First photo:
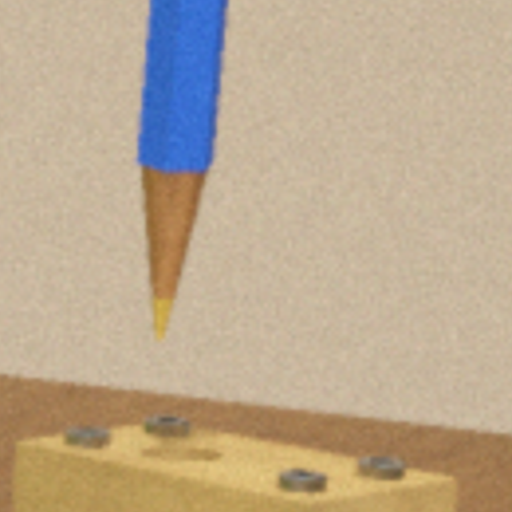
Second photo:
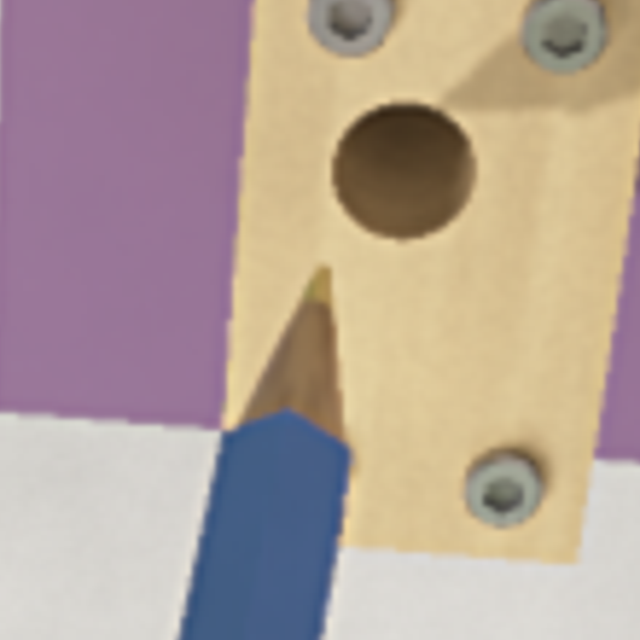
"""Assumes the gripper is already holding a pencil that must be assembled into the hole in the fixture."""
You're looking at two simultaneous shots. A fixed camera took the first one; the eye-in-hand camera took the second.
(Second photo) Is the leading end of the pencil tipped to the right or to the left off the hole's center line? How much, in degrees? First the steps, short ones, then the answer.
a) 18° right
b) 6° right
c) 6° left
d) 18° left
Leading end at (323, 269)
30 mm back along its center line: (259, 596)
If it were straight, that would be at (314, 535)
The difference has a component of 54.9 px to the left
At about 19.09 px/mm, that's 54.9 / 19.09 = 2.9 mm
Its back end leans asin(2.9 / 30) = 6° that way, so its leading end points to the right
Answer: b

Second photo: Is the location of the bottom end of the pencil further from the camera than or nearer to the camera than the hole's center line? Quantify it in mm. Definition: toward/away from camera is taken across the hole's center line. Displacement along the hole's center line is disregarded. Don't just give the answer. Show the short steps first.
The second photo: leading end at (323, 269), hole at (404, 171)
The first photo: leading end at (159, 339), hole at (181, 454)
Let g be the gap along the axis, d the offset away from the second photo's camera, and s the offset to the right in the second photo
s ≈ -4.7 mm
In the second photo it looks 5.3 mm out along the axis: 0.42 g + 0.91 d + 0.02 s = 5.3
In the first photo it looks 11.9 mm out along the axis: 0.98 g - 0.11 d + 0.14 s = 11.9
Solving: g = 12.8 mm, d = 0.0 mm
Answer: 0.0 mm

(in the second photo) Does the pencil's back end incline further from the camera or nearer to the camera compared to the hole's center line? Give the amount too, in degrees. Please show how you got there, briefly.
If it were straight, the pencil would be seen about 26° from end-on
It's seen about 34° from end-on
Its back end leans 34 - 26 = 8° further from the camera, so its leading end points nearer to the camera
Answer: 8° further

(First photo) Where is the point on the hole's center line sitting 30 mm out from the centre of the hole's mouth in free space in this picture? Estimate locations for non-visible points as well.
(193, 173)

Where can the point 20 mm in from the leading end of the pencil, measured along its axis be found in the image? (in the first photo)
(175, 154)

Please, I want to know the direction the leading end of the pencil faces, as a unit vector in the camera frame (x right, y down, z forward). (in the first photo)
[-0.05, 0.95, 0.31]

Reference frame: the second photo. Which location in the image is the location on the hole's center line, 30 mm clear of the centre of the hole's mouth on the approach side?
(404, 415)

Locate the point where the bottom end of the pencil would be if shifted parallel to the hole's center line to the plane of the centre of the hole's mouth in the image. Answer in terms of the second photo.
(326, 172)

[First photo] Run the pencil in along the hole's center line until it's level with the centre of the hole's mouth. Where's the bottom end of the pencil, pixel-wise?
(154, 459)
